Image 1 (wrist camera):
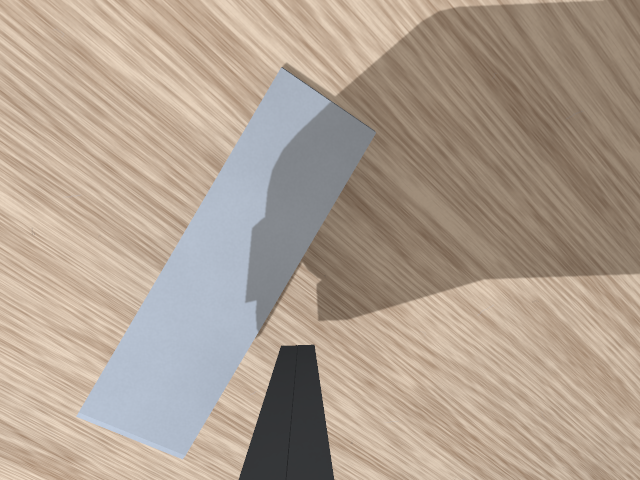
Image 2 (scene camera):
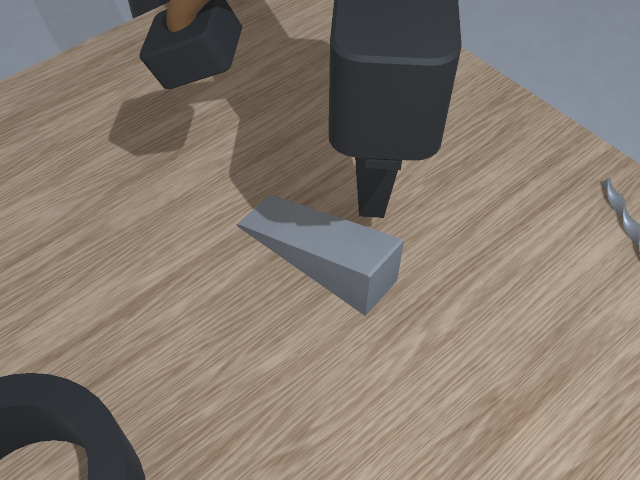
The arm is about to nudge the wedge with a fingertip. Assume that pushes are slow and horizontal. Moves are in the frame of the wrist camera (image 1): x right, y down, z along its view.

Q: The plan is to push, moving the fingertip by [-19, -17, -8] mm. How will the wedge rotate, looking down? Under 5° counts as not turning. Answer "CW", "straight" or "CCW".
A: CCW

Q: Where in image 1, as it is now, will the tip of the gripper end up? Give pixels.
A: [236, 313]

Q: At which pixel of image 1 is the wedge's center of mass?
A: [212, 293]

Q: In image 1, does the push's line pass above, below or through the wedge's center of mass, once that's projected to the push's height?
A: Above it
